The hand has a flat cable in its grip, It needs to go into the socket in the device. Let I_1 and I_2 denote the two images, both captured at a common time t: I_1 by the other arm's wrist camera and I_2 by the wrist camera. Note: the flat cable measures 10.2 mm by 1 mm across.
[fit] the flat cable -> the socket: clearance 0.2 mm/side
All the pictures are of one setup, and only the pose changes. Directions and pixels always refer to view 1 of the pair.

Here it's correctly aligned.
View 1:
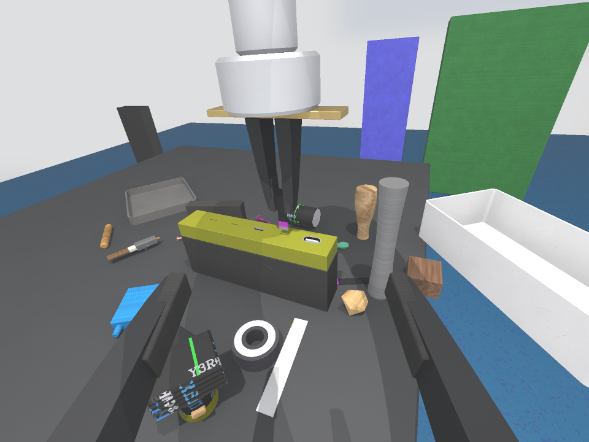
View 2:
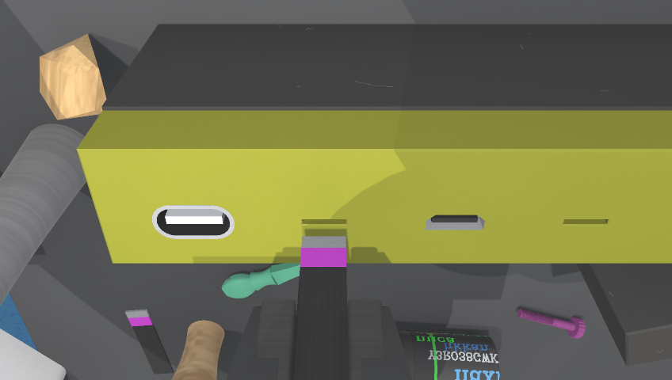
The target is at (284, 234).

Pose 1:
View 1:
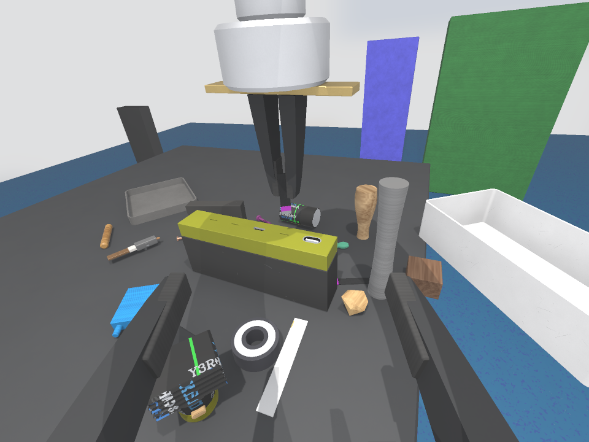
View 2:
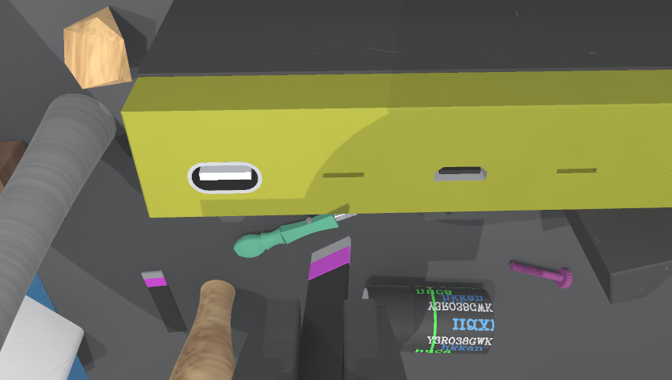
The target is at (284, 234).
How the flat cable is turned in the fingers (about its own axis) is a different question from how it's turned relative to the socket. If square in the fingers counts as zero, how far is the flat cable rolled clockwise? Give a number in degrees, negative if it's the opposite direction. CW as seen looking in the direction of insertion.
-31
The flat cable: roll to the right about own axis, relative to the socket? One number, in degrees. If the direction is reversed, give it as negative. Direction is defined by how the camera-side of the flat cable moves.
31
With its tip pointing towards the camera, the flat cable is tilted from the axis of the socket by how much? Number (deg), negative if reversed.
-10
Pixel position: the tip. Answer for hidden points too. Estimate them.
(286, 213)

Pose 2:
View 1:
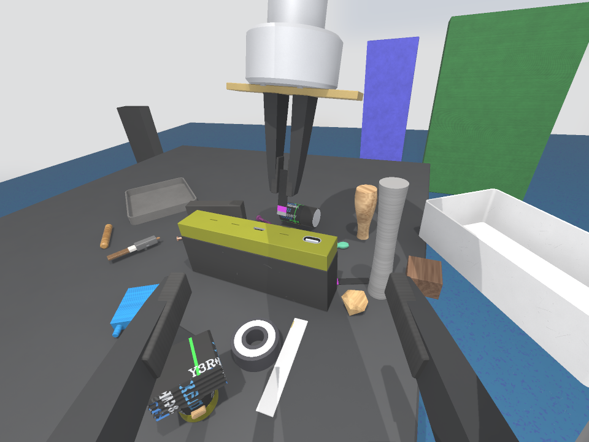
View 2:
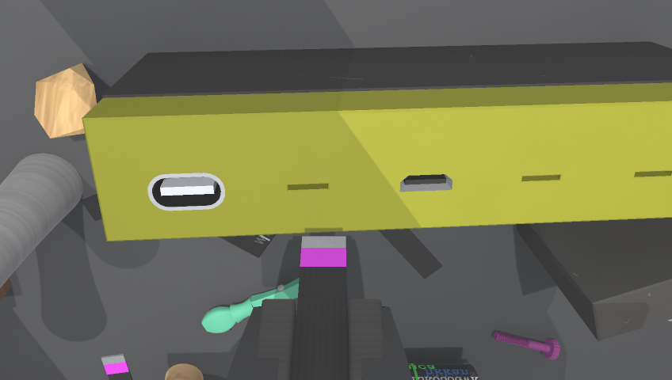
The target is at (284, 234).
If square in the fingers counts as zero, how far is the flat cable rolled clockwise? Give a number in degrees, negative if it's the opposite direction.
0
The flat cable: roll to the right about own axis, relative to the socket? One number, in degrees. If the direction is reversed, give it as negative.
0
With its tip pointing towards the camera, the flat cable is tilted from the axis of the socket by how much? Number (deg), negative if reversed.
8
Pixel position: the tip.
(281, 215)

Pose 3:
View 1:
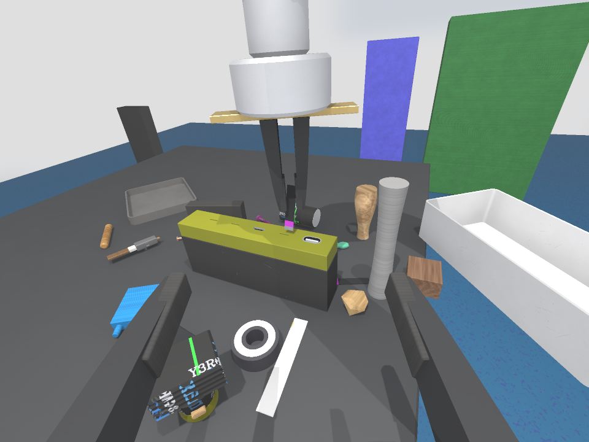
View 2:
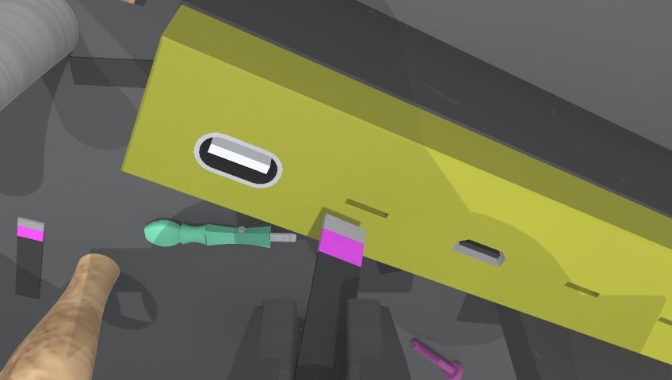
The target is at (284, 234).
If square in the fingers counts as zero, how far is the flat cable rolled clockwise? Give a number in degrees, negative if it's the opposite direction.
26
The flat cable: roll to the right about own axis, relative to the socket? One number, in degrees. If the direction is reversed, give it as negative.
-2
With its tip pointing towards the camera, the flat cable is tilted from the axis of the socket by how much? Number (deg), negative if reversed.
14
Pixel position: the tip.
(288, 229)

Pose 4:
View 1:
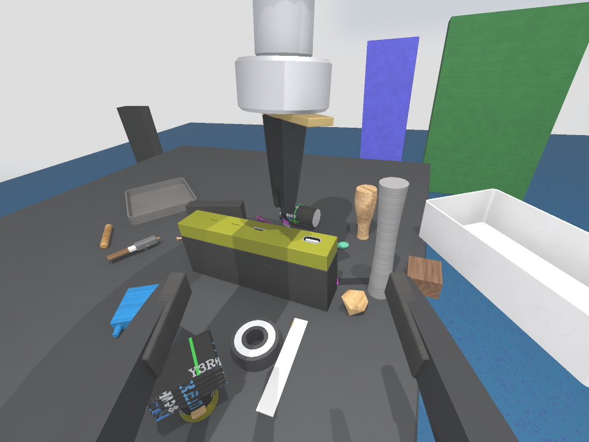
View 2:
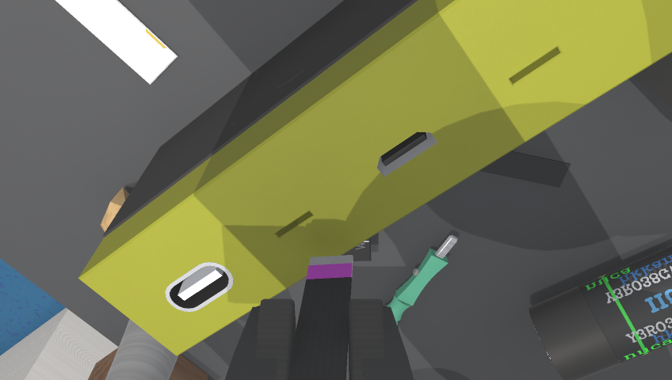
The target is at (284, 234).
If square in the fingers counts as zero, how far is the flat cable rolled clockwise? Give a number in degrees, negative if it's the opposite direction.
-5
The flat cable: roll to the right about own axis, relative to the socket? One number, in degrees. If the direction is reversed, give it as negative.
-32
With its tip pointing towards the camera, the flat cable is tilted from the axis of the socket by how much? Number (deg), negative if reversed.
-5
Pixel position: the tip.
(286, 226)

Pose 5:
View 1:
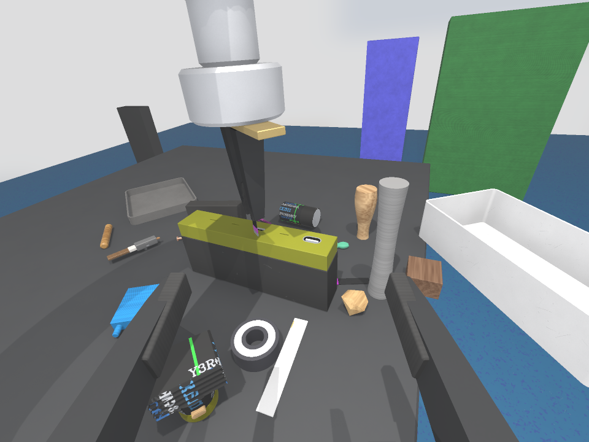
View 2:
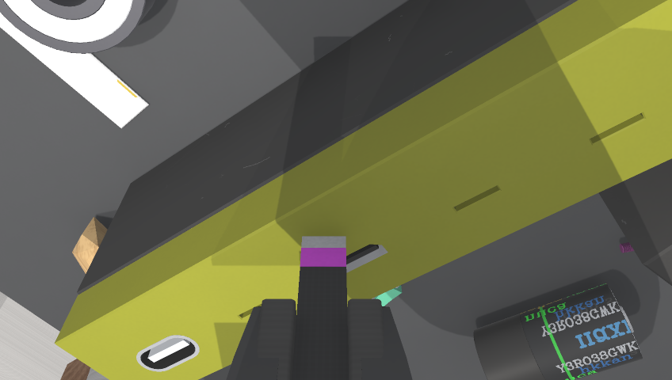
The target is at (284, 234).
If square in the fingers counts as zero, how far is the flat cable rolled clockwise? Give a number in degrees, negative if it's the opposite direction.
0
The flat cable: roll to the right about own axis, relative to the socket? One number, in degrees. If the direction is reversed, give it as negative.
-35
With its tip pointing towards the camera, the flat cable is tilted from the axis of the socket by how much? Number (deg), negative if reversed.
0
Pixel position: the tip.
(256, 234)
